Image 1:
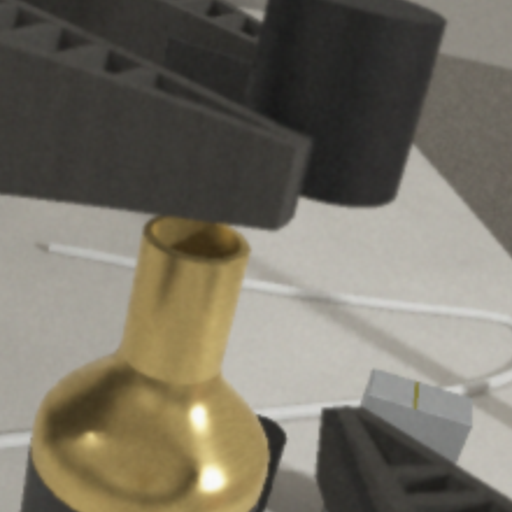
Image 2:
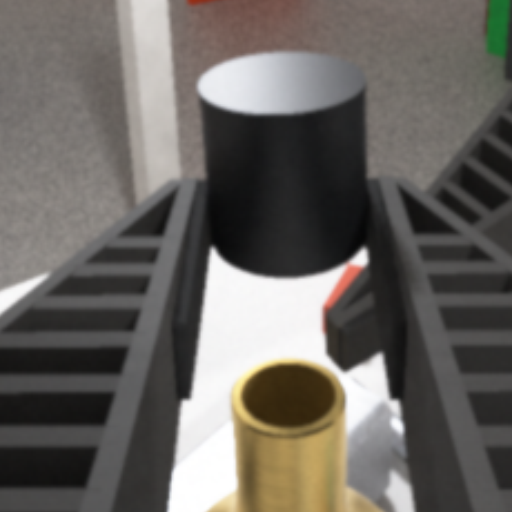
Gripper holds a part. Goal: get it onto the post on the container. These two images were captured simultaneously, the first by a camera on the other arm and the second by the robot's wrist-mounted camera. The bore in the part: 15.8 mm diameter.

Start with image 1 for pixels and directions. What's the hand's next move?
Move the part 12.6 mm to the left and 5.5 mm away from the viewer. Then slide it straight on.
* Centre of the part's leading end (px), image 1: (314, 173)
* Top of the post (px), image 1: (197, 236)
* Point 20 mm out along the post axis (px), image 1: (227, 94)
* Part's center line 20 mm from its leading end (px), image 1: (355, 15)
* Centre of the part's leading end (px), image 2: (289, 236)
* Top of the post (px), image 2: (288, 393)
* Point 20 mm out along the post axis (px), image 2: (284, 258)
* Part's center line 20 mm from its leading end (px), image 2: (282, 97)
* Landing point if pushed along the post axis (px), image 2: (291, 326)
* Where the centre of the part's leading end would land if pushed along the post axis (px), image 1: (287, 277)
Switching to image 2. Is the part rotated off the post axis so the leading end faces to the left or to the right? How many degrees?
Right, 1°
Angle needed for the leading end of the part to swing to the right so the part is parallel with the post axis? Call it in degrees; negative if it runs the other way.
-1
